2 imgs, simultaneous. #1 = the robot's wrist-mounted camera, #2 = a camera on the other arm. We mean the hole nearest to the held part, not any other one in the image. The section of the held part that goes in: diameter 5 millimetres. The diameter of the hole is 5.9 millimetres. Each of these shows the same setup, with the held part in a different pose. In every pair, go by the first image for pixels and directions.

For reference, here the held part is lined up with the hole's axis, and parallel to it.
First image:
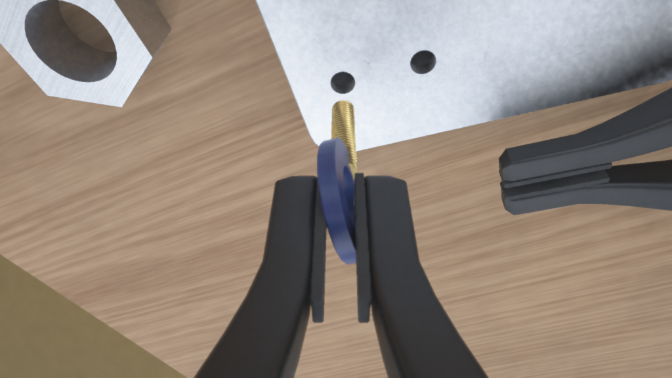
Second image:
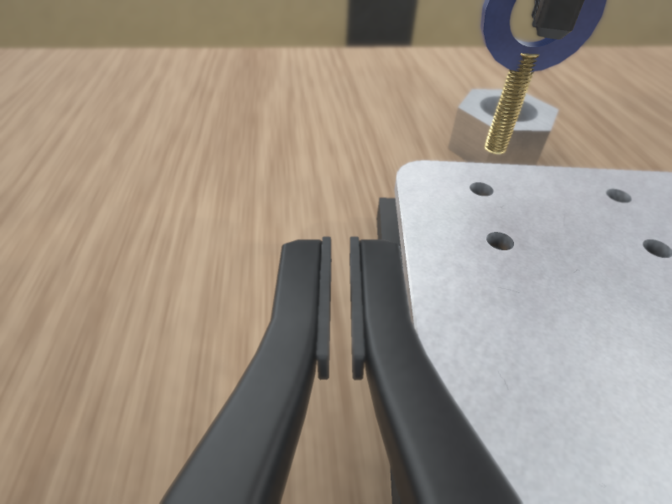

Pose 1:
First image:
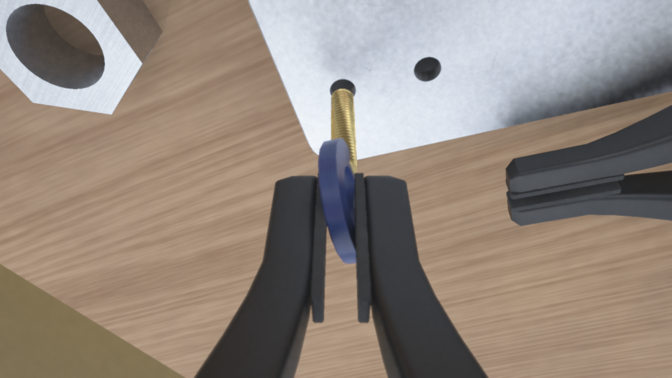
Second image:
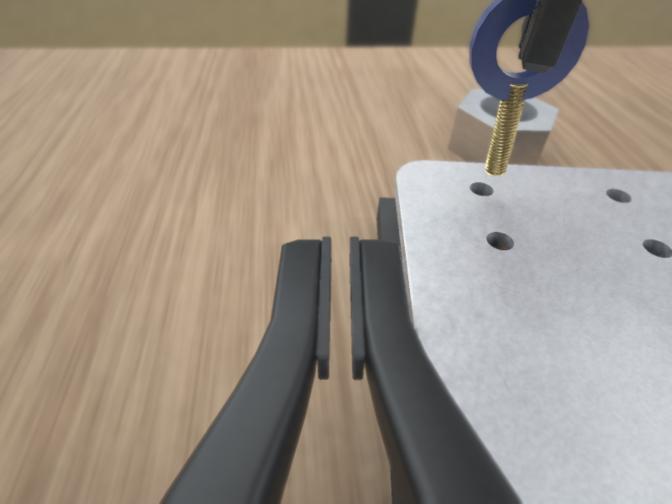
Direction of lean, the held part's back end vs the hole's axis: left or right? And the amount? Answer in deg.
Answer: 0°
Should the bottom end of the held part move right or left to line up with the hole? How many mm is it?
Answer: 0 mm
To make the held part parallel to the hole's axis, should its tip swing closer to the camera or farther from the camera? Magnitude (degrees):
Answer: 5° farther
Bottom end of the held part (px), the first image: [342, 97]
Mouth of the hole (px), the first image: [342, 90]
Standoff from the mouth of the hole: 6 mm

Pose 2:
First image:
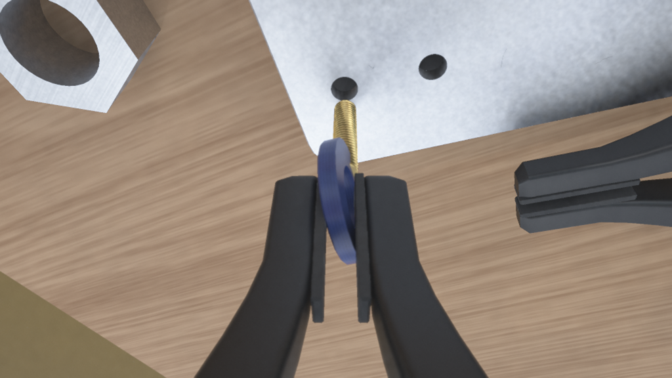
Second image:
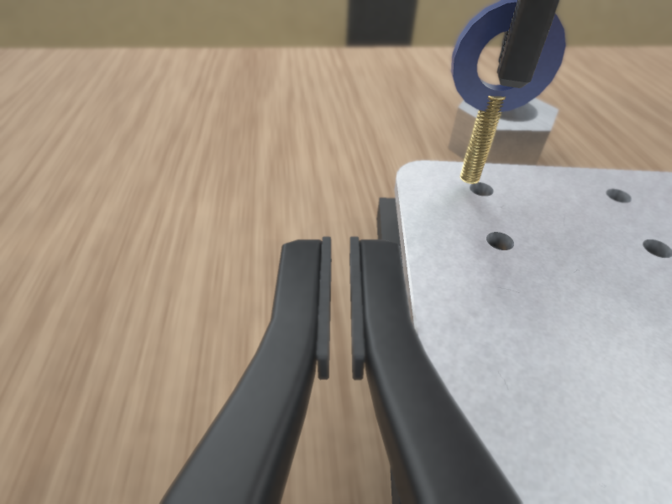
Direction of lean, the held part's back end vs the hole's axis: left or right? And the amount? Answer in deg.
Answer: 0°
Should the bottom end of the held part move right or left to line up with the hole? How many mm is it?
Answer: 0 mm
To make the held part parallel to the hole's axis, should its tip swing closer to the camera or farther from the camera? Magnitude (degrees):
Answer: 0°
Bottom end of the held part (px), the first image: [345, 109]
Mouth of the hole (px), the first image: [344, 89]
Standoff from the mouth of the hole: 2 mm

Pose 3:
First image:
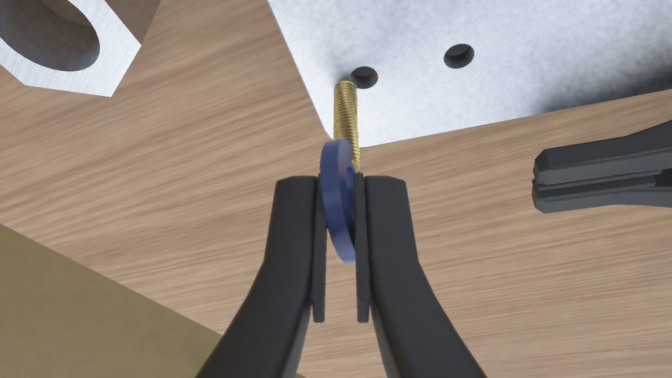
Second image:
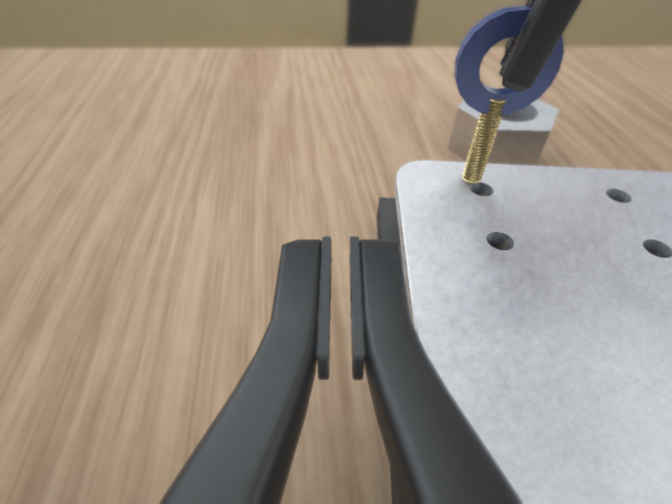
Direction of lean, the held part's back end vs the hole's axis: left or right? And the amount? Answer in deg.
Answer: 0°
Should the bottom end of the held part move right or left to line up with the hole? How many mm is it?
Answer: 4 mm right
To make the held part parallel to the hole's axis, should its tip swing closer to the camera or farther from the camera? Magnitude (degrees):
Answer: 0°
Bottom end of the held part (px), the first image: [345, 89]
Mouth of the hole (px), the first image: [363, 78]
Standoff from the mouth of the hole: 0 mm

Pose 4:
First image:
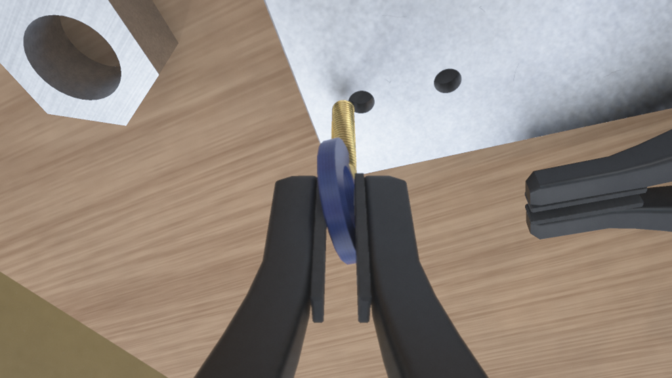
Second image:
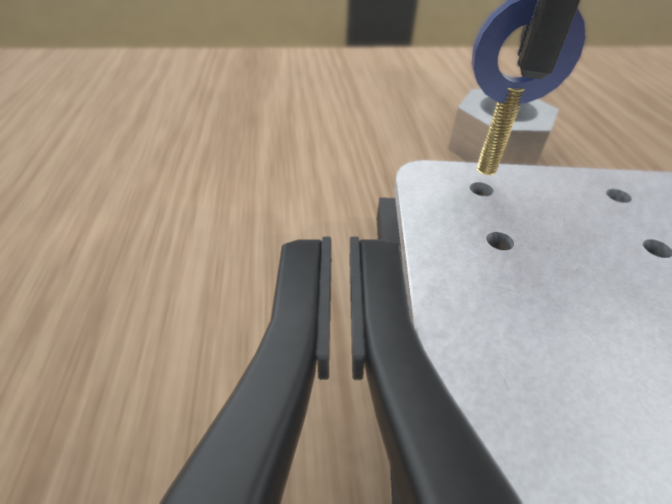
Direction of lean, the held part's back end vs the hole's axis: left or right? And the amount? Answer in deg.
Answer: 0°
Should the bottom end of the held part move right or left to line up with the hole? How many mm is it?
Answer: 4 mm right
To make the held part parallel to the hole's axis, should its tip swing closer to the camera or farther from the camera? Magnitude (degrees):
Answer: 0°
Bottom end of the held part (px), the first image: [343, 109]
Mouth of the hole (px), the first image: [361, 102]
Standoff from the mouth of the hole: 3 mm
